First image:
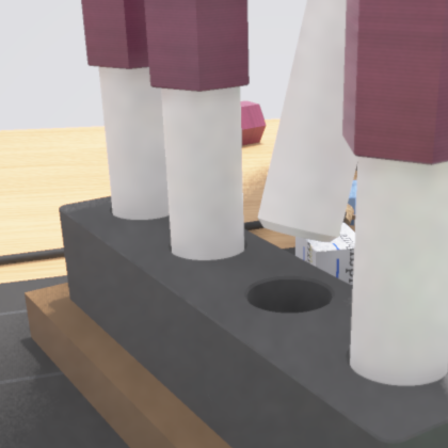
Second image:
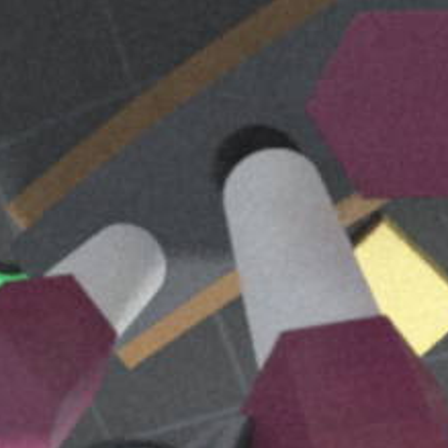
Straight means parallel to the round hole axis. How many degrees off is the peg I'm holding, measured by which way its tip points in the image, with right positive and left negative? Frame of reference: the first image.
-13.1°

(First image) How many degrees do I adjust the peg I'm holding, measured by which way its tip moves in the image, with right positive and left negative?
13.1°

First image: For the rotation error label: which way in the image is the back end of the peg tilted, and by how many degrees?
Right, 13.1°

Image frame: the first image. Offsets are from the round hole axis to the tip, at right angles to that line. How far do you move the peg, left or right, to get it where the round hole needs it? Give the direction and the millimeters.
2 mm left

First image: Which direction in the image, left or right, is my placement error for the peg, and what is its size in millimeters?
Right, 2 mm

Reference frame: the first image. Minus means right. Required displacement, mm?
2 mm

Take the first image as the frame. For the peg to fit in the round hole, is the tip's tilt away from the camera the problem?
No

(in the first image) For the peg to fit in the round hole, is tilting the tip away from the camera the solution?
Yes

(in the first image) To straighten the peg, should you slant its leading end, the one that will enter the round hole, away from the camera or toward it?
away

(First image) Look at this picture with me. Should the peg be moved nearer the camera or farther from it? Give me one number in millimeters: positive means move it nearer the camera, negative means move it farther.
+5 mm
